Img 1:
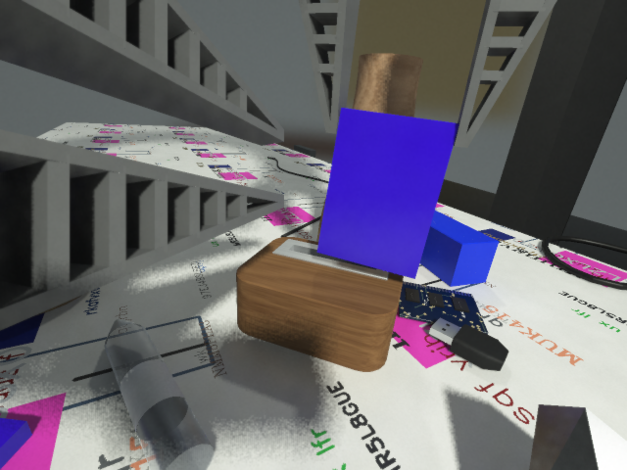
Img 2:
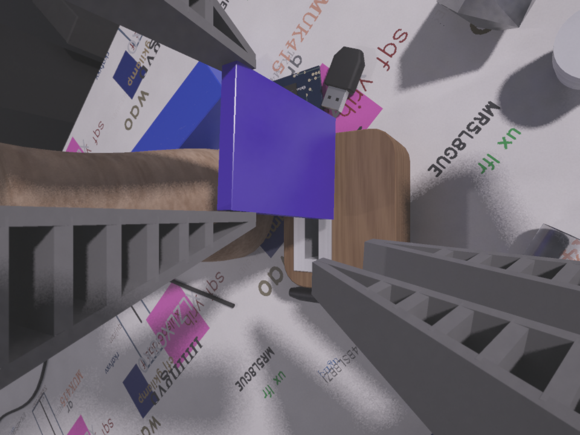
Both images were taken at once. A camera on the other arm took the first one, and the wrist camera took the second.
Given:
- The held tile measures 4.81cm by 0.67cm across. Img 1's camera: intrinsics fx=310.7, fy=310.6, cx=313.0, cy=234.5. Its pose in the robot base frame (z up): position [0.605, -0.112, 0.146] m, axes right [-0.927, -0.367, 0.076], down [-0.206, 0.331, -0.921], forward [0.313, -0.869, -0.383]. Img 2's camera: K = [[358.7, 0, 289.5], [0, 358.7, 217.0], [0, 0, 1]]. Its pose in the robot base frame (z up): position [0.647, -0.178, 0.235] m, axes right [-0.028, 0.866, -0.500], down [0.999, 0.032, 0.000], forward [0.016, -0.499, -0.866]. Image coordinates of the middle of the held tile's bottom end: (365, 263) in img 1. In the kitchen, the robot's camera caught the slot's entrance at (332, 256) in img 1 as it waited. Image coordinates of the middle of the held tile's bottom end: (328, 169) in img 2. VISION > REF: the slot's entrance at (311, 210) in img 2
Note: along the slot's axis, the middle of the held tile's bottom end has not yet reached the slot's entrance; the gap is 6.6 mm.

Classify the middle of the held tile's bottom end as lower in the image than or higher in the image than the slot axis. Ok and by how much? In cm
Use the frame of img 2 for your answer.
2.1 cm higher

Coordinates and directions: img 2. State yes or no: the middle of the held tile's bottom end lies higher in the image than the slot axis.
Yes

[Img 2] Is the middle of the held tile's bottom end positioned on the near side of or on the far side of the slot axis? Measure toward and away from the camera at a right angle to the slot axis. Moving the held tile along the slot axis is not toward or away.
Near side

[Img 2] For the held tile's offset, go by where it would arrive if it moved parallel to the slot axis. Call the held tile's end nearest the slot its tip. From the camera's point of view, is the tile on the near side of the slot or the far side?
The near side.

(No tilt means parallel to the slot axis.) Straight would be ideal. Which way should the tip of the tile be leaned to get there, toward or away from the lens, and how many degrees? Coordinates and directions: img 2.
Away from the lens, 5°

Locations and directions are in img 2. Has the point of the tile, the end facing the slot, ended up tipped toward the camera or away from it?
Toward the camera
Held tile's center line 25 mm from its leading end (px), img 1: (376, 214)
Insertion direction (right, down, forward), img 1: [-0.08, 0.92, 0.38]
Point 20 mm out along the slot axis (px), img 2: (292, 210)
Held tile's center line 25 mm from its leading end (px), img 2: (299, 159)
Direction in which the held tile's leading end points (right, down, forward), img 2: [0.57, 0.05, 0.82]
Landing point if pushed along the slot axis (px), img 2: (334, 170)
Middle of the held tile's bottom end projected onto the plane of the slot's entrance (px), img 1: (363, 274)
